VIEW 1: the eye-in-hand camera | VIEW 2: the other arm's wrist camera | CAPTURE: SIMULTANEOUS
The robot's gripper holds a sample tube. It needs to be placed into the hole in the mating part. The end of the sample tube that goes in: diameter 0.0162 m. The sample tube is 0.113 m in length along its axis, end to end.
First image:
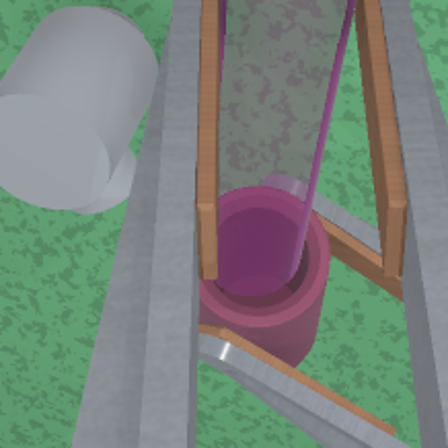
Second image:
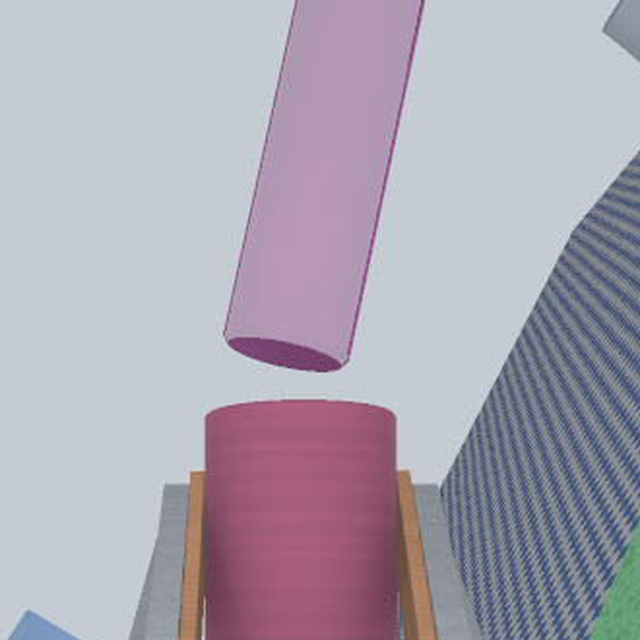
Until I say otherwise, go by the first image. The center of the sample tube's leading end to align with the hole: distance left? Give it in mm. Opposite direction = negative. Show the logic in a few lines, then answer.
Tip at (249, 252), hole at (258, 254)
Gap along the axis ≈ 7.7 mm
Pushed straight in, it lands at (250, 263)
Its miss has a component of 8.0 px left
Scale that way ≈ 6.08 px/mm
Offset = 8.0 / 6.08 = 1.3 mm
Answer: -1.3

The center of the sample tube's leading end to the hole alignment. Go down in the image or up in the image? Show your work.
Tip at (249, 252), hole at (258, 254)
Gap along the axis ≈ 7.7 mm
Pushed straight in, it lands at (250, 263)
Its miss has a component of 9.1 px down in the image
Scale that way ≈ 5.95 px/mm
Offset = 9.1 / 5.95 = 1.5 mm
Answer: up

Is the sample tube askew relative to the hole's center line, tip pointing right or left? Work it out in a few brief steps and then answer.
Tip at (249, 252)
50 mm back along its center line: (274, 85)
If it were straight, that would be at (248, 155)
The difference has a component of 27.0 px right
At about 7.77 px/mm, that's 27.0 / 7.77 = 3.5 mm
Its back end leans asin(3.5 / 50) = 4° that way, so its tip points left
Answer: left

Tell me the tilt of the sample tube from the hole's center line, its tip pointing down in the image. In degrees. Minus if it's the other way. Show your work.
Tip at (249, 252)
50 mm back along its center line: (274, 85)
If it were straight, that would be at (248, 155)
The difference has a component of 72.9 px up in the image
At about 7.33 px/mm, that's 72.9 / 7.33 = 9.9 mm
Its back end leans asin(9.9 / 50) = 11° that way, so its tip points down in the image
Answer: 11
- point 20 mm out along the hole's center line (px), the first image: (258, 222)
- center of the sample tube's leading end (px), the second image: (284, 355)
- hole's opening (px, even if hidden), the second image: (300, 415)
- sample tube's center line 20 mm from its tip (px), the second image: (317, 201)
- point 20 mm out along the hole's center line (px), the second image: (299, 256)
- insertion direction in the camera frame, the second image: [0.00, 1.00, -0.04]
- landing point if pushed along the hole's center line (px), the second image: (284, 416)
